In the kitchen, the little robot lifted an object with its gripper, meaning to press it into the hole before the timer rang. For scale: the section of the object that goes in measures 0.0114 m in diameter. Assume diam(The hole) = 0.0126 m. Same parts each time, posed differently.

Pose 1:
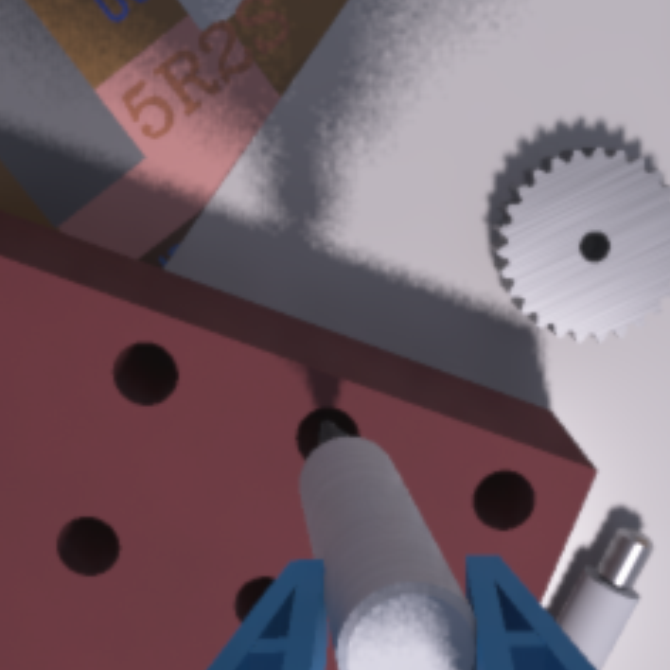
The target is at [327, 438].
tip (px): [326, 426]

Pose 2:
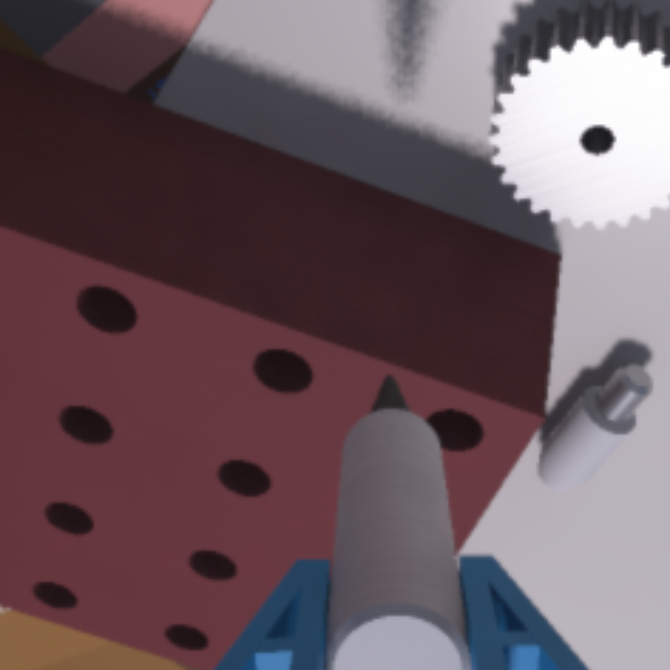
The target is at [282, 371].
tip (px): [389, 380]

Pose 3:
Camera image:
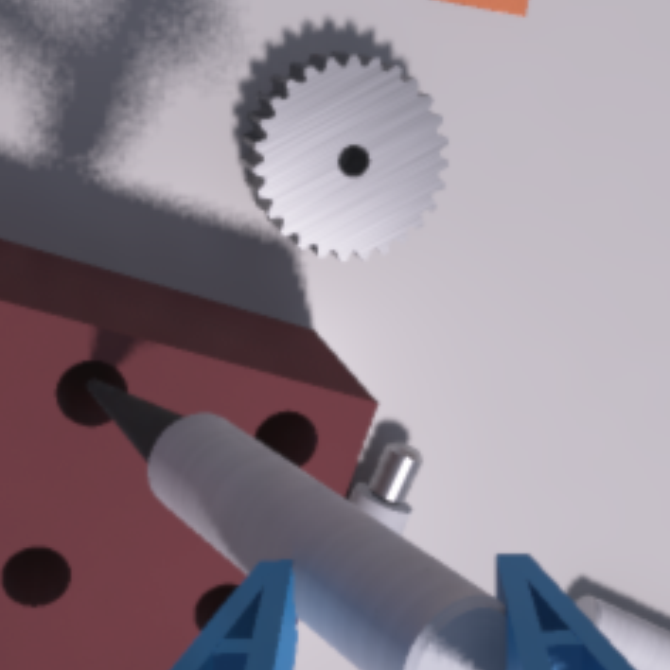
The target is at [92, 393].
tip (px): [92, 385]

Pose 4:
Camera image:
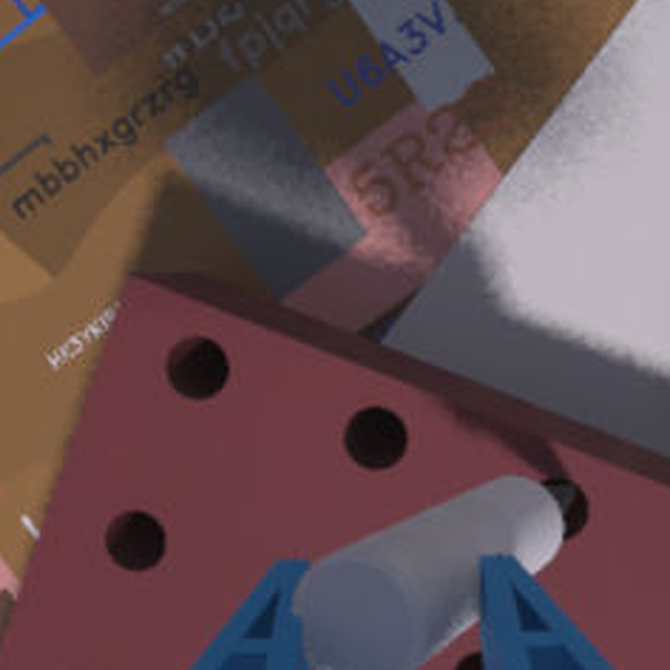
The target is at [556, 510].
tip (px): [570, 490]

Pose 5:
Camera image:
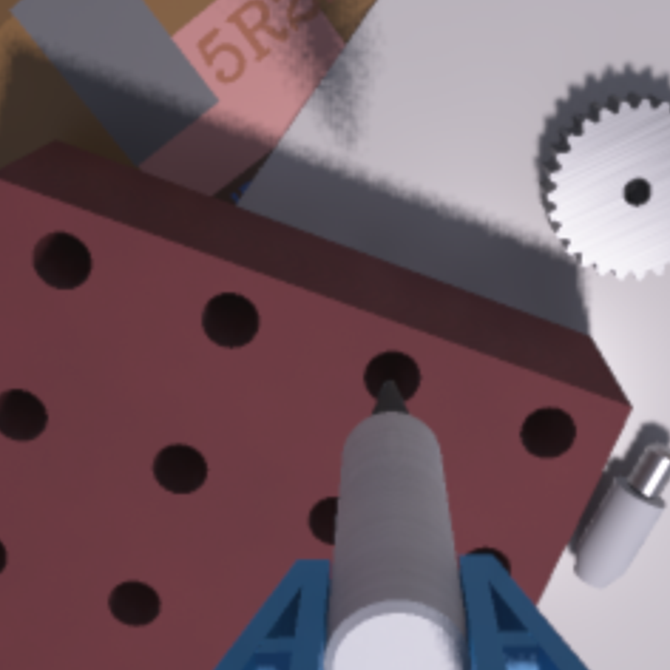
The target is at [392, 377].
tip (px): [389, 385]

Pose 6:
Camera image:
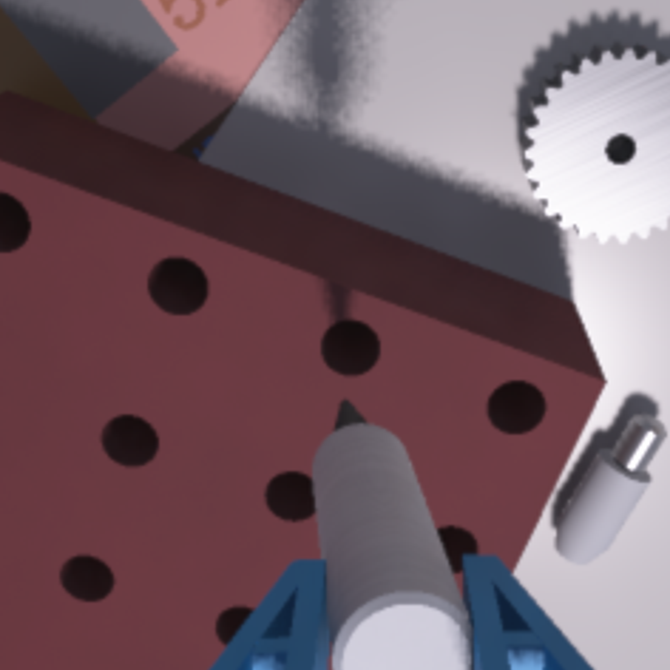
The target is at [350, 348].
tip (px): [345, 405]

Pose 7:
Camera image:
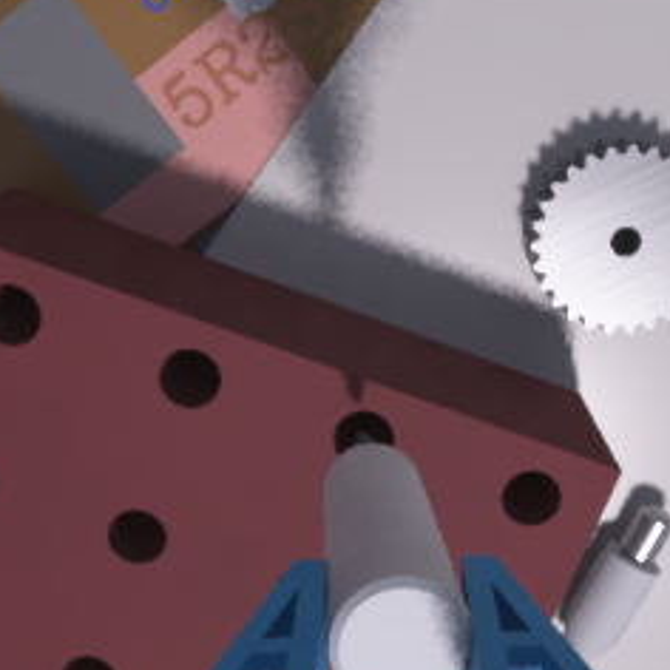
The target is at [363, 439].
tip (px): [362, 437]

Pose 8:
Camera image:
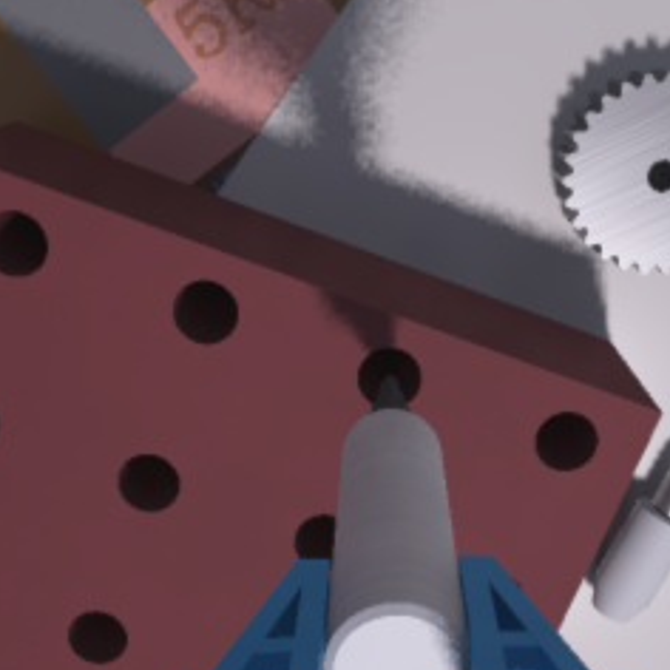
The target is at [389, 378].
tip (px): [389, 380]
